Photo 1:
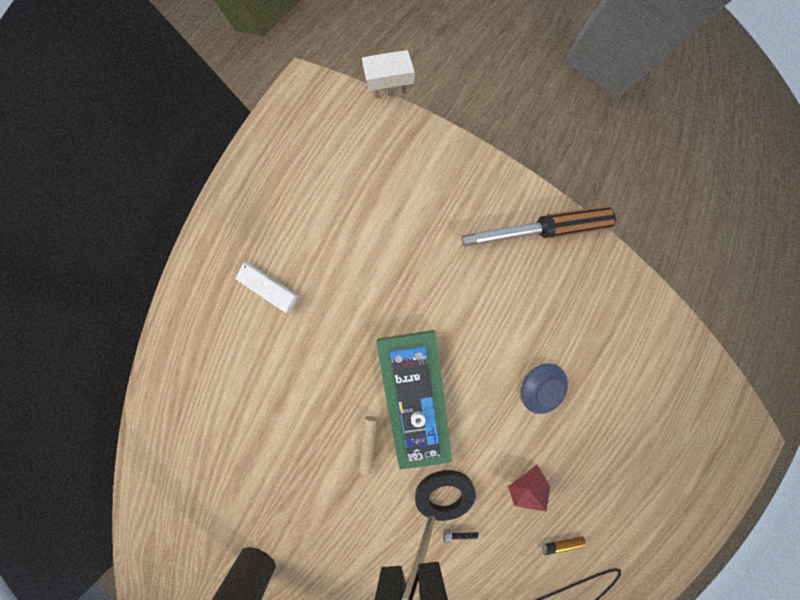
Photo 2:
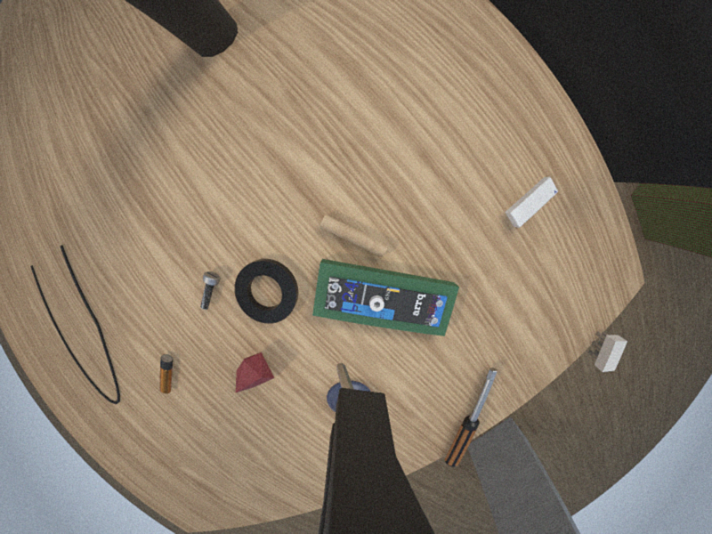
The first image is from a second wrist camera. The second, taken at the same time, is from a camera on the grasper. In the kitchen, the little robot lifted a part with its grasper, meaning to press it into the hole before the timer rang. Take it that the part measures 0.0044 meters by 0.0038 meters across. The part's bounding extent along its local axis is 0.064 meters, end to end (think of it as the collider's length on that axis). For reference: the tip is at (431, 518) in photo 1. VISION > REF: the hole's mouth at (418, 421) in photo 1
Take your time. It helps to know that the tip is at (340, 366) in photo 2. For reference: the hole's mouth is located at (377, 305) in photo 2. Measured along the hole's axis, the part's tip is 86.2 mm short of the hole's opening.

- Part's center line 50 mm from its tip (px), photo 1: (413, 580)
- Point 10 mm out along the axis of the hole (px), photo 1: (419, 426)
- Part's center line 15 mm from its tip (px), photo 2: (345, 381)
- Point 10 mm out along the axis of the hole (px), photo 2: (377, 310)
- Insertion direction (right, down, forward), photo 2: [0.02, -0.24, 0.97]
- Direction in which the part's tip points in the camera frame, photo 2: [-0.18, -0.08, 0.98]
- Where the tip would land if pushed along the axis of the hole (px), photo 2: (348, 300)
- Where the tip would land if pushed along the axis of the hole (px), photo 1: (423, 445)
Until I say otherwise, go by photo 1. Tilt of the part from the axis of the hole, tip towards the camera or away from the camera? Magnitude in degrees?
Away, 9.1°
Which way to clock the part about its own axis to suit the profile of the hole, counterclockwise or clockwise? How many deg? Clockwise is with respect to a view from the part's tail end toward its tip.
Unclear from this view: somewhere between 11.0° clockwise and 28.0° counterclockwise. I'd look again from closer, or from another side.
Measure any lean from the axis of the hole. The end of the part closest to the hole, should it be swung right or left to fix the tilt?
It should be swung left.
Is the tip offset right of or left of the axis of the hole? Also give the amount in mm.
Right, 1 mm
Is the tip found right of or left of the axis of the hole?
Right
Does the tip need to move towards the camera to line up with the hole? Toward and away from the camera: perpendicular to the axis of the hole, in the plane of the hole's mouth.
Yes
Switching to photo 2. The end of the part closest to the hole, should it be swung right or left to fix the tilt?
It should be swung right.
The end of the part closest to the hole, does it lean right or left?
It leans left.
